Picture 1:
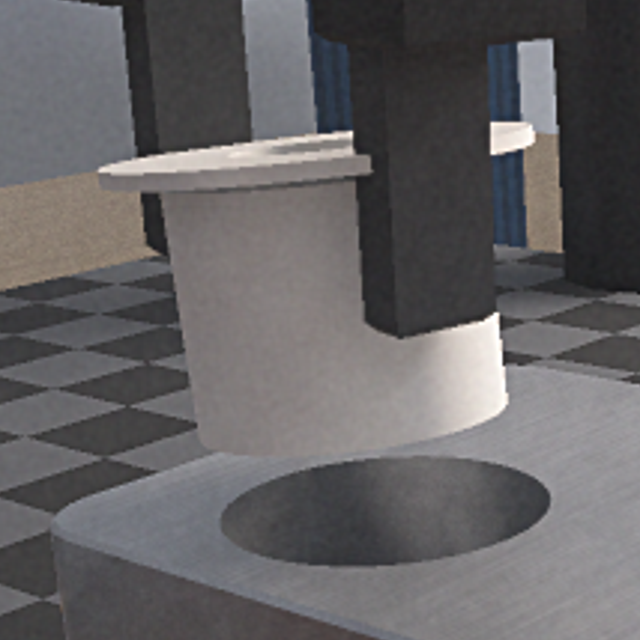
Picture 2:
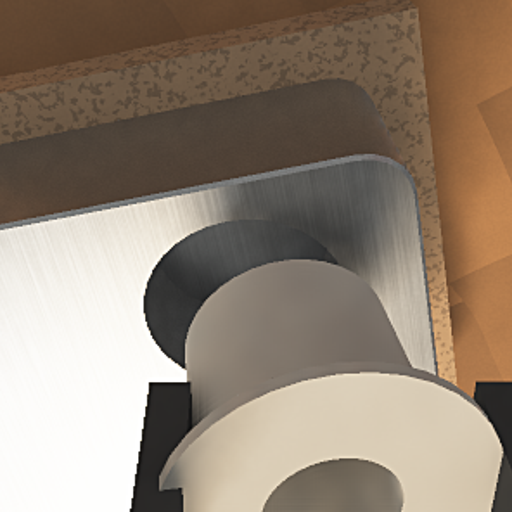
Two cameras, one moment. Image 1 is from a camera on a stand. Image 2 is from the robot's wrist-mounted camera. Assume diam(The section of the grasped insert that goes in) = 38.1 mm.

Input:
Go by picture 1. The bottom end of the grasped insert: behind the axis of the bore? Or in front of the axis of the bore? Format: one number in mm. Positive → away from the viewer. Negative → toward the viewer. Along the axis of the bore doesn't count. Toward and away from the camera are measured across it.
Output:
7

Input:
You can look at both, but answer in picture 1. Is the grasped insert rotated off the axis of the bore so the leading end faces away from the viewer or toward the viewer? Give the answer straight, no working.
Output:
toward

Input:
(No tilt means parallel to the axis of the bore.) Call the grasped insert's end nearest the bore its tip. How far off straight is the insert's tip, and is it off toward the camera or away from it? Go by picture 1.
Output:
5°, toward the camera

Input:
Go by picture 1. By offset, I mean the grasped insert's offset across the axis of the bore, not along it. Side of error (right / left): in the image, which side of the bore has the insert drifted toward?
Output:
Left

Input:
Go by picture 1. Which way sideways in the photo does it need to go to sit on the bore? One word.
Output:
right

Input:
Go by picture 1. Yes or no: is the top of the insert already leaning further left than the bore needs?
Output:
yes
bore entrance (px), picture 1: [386, 506]
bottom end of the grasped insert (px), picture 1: [354, 417]
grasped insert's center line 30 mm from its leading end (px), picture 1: [321, 174]
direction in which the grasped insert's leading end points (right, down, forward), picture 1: [0.09, 0.96, 0.27]
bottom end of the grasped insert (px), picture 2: [287, 344]
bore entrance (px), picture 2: [246, 306]
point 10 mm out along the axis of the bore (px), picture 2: [248, 342]
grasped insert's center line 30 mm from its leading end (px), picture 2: [327, 489]
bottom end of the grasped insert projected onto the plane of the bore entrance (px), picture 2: [282, 309]
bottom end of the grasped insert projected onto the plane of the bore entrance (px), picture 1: [360, 491]
